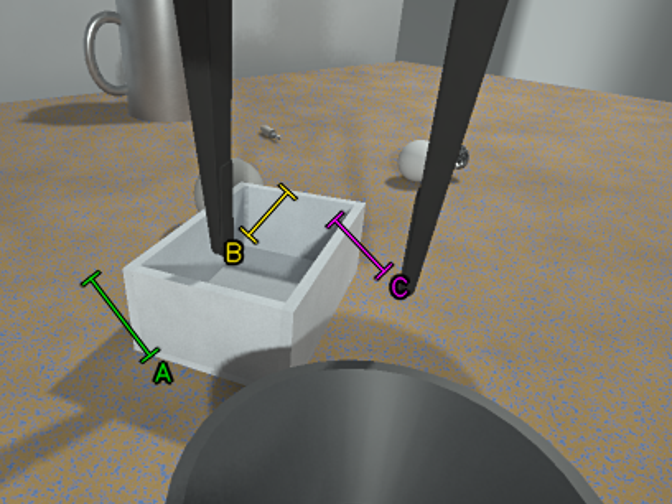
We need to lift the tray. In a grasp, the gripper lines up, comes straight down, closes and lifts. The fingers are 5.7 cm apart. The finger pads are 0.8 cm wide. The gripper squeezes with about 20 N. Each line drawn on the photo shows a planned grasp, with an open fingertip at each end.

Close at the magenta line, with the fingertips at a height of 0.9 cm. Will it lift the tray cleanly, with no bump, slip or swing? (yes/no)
no
